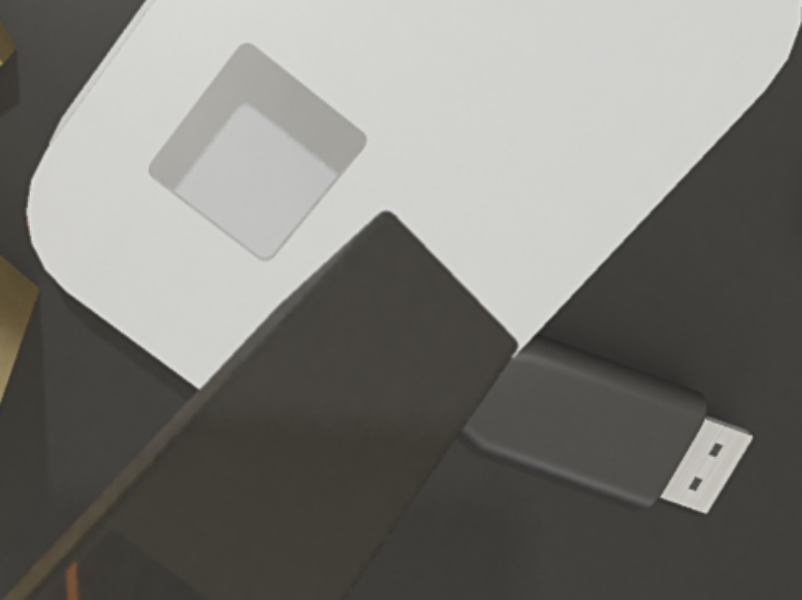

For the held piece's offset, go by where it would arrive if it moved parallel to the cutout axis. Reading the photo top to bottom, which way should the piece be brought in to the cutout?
Toward the top

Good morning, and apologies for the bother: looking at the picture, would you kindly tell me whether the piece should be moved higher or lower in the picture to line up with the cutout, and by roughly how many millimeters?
Higher, by 10.9 mm

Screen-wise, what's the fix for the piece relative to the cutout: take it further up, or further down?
Take it further up on the screen.

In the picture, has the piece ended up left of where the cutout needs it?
No

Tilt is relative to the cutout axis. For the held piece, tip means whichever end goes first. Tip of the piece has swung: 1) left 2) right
2

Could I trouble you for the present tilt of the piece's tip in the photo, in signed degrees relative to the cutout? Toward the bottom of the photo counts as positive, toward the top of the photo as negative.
-14.2°

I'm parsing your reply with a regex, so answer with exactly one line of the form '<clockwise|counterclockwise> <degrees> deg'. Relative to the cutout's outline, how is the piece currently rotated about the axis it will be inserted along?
clockwise 3.2 deg

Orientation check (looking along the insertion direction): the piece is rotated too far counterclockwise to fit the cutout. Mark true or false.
False

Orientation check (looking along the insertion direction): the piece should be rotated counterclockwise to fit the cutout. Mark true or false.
True
